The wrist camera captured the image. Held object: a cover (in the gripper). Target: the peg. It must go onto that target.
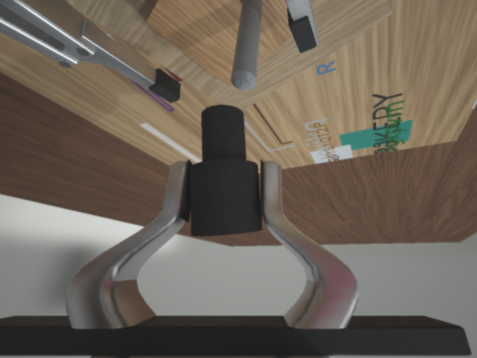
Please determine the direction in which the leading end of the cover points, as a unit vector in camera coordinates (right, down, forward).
[-0.07, -0.98, 0.19]

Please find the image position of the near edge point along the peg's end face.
[244, 78]

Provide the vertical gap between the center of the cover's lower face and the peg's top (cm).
1.4

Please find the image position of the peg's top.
[243, 84]

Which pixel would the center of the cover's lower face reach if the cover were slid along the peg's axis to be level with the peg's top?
[227, 87]

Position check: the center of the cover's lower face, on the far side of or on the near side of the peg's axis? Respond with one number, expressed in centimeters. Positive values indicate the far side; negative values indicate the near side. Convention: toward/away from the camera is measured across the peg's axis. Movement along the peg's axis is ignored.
0.3

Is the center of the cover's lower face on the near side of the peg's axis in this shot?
No

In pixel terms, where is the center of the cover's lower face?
[222, 114]

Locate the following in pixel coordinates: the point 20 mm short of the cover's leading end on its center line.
[224, 165]

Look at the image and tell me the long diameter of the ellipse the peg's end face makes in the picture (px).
16

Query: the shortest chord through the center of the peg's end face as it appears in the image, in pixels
12

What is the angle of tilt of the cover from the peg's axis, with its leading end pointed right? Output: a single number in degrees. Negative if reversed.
-10

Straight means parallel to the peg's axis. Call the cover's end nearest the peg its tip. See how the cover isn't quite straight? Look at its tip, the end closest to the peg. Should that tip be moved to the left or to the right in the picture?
Right

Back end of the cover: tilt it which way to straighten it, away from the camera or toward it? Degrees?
Toward the camera, 13°

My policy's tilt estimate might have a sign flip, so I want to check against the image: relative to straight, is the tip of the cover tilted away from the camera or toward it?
The tip is tilted toward the camera.
